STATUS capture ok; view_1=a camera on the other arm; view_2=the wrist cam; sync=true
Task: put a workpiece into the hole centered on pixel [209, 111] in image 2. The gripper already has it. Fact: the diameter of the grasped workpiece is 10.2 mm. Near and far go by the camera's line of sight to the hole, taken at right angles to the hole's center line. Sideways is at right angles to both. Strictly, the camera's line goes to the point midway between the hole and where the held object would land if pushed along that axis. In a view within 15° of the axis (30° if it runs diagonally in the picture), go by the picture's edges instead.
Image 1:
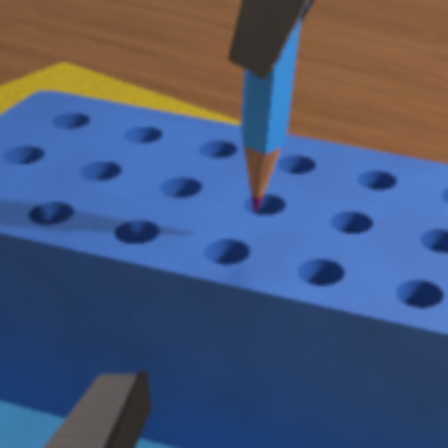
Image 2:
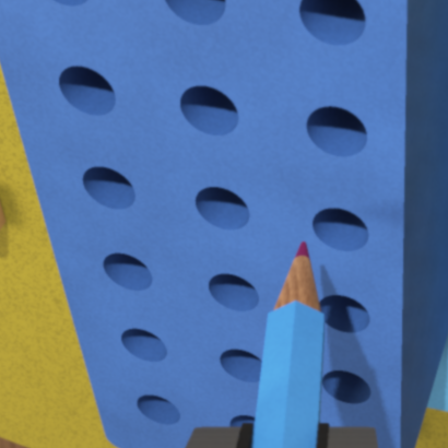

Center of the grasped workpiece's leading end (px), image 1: [255, 209]
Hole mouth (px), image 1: [351, 222]
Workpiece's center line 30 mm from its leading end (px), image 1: [264, 113]
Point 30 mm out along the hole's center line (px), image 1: [357, 112]
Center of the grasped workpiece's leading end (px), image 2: [303, 243]
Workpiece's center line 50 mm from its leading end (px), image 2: [286, 444]
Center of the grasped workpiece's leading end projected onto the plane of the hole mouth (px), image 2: [321, 203]
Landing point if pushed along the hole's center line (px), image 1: [256, 249]
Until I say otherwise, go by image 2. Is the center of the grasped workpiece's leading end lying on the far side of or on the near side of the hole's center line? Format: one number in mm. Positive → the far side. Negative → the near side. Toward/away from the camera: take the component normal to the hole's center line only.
7.8
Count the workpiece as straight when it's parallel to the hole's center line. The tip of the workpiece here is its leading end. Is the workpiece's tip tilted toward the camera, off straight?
No.
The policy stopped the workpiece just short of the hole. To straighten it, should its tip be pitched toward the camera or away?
Its tip should be pitched toward the camera.
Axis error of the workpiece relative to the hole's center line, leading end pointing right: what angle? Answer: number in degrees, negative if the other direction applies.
-9
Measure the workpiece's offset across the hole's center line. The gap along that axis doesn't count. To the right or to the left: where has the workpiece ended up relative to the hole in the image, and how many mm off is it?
To the right, 25.2 mm
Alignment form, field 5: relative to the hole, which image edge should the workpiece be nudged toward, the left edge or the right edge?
Left edge
